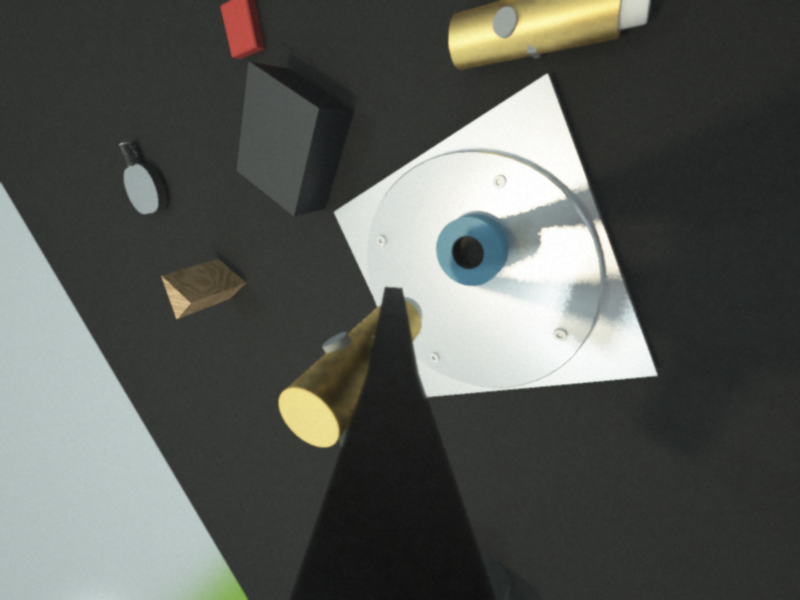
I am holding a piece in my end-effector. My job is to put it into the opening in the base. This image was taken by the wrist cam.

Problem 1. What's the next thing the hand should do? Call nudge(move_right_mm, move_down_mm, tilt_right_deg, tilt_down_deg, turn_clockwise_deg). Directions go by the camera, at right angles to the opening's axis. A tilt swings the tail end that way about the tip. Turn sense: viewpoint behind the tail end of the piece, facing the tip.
nudge(6.1, -11.6, -8, -1, 0)
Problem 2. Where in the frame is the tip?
(407, 311)
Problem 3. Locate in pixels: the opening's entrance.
(467, 252)
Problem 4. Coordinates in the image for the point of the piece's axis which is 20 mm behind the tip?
(375, 345)
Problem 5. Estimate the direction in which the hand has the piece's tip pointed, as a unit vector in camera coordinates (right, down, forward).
[0.42, -0.40, 0.82]
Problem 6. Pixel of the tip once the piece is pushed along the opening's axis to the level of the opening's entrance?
(448, 281)
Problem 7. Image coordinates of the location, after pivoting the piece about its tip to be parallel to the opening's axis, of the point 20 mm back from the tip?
(366, 341)
